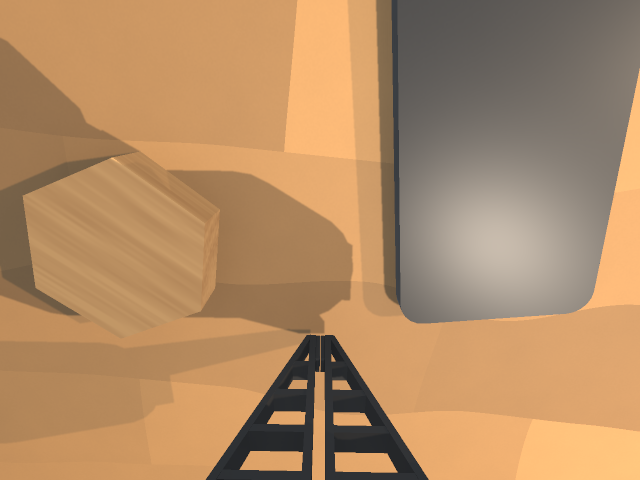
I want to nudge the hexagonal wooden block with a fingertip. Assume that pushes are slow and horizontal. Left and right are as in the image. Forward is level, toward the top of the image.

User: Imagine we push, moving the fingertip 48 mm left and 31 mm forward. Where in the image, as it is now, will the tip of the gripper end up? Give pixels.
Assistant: (187, 268)

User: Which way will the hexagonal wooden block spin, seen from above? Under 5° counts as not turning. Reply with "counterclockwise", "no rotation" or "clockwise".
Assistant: no rotation

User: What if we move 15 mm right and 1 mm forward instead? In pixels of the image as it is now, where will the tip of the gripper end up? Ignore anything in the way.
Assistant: (358, 339)
